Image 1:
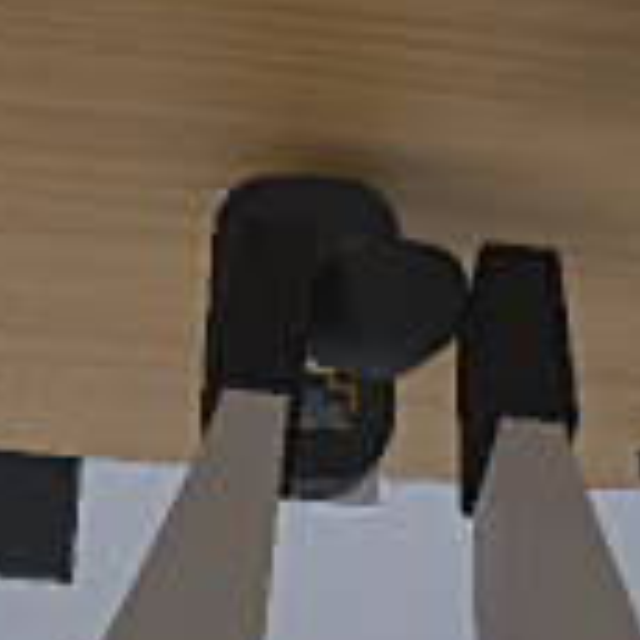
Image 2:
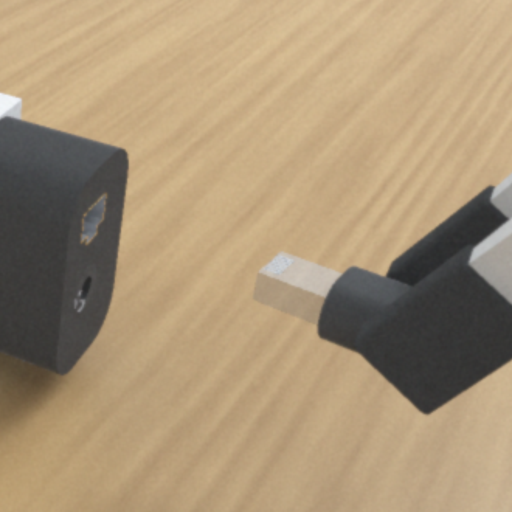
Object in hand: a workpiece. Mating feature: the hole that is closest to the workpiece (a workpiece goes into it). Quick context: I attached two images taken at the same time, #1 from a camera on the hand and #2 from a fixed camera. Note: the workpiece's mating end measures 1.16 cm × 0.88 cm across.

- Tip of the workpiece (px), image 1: [337, 349]
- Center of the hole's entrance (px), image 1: [315, 404]
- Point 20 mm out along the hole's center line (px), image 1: [323, 380]
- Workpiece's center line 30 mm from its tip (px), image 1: [389, 299]
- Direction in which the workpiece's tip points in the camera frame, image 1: [-0.20, 0.31, 0.93]
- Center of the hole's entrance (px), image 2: [93, 217]
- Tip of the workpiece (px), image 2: [266, 274]
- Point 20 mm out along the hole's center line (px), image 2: [177, 243]
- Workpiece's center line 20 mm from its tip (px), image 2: [359, 309]
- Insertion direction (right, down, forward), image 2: [-0.87, -0.28, 0.41]
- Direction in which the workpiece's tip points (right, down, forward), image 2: [-0.79, -0.32, 0.52]
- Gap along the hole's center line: 40.0 mm
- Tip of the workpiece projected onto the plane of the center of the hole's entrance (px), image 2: [92, 219]
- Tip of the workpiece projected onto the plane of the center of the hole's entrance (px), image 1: [319, 402]
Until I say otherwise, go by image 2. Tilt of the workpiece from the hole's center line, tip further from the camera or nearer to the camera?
Further
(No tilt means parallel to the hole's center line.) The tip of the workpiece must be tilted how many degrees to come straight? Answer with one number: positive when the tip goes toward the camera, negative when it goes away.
+7°
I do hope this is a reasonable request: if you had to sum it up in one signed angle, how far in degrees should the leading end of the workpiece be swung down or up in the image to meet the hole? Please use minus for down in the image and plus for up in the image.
-3°
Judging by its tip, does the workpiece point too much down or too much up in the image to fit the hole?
up
